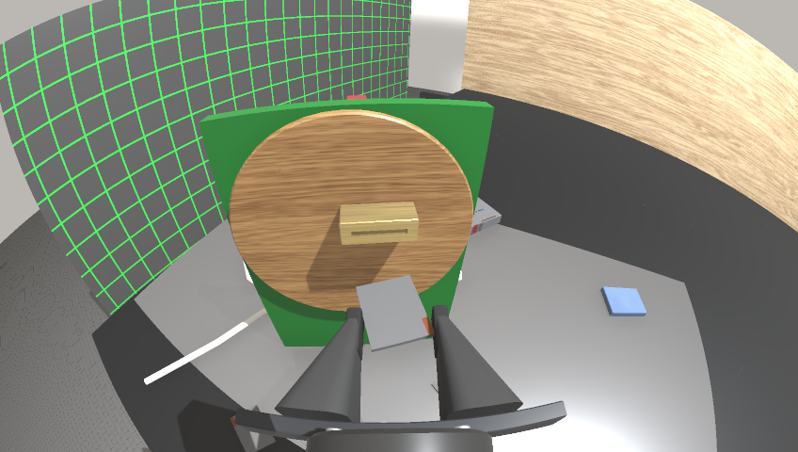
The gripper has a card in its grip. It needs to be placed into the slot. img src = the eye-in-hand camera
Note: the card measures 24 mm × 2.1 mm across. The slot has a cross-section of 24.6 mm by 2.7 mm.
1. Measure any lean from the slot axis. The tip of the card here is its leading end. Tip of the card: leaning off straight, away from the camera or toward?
Away
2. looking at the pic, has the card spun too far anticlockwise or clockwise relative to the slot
anticlockwise
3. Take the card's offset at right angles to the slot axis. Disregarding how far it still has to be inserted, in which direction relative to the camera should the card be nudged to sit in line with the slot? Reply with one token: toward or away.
toward
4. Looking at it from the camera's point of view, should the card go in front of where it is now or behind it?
front
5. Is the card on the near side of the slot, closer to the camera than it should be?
No
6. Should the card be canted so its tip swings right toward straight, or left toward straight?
Right
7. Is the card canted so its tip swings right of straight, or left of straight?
Left
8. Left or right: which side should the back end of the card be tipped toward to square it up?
Left
